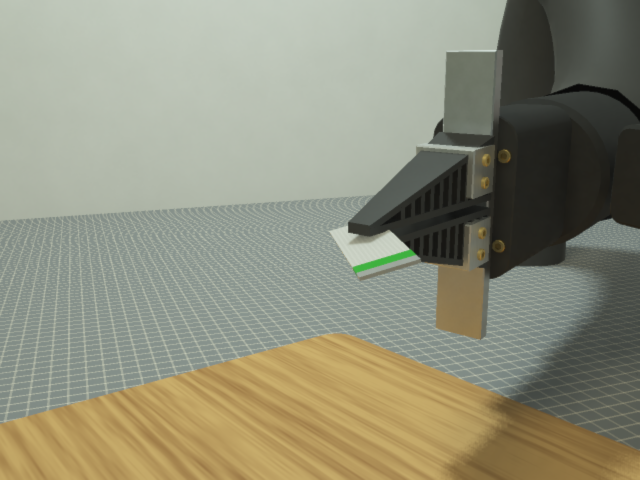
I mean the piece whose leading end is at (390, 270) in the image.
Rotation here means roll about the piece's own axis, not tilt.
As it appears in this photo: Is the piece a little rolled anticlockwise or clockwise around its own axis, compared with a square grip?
anticlockwise
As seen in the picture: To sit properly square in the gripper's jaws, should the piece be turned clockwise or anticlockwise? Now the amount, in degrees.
clockwise, 15°
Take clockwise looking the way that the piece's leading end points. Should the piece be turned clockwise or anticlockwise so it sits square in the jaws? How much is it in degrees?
anticlockwise, 15°
